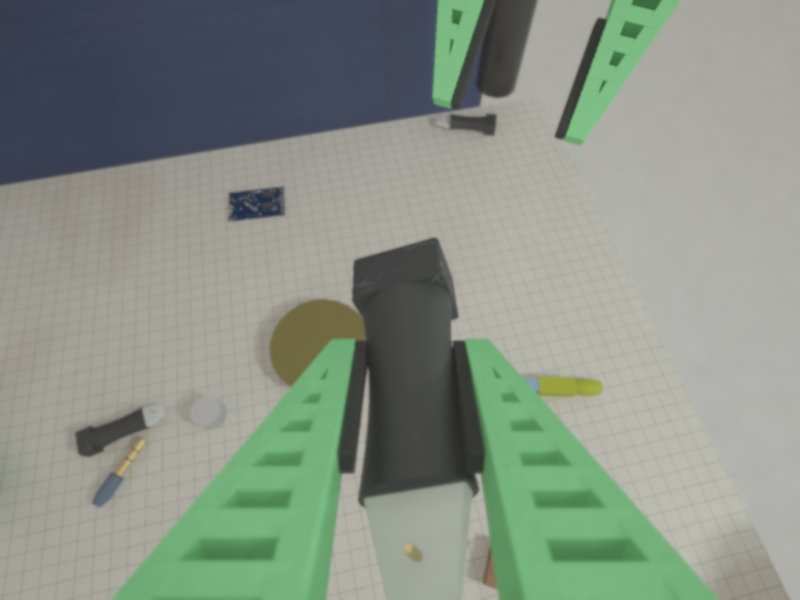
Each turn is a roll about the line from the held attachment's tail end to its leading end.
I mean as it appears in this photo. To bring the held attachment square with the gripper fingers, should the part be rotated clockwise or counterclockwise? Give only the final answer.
clockwise
